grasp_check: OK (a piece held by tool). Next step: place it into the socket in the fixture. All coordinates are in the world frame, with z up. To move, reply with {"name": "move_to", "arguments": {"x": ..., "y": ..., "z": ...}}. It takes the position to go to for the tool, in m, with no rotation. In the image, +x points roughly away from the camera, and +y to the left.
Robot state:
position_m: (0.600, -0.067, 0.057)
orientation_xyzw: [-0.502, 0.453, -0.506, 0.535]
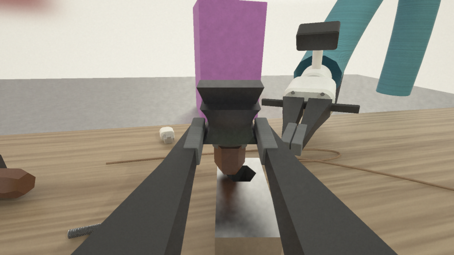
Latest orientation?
[-0.502, 0.453, -0.506, 0.535]
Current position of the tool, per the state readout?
(0.600, -0.067, 0.057)
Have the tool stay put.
{"name": "move_to", "arguments": {"x": 0.600, "y": -0.067, "z": 0.057}}
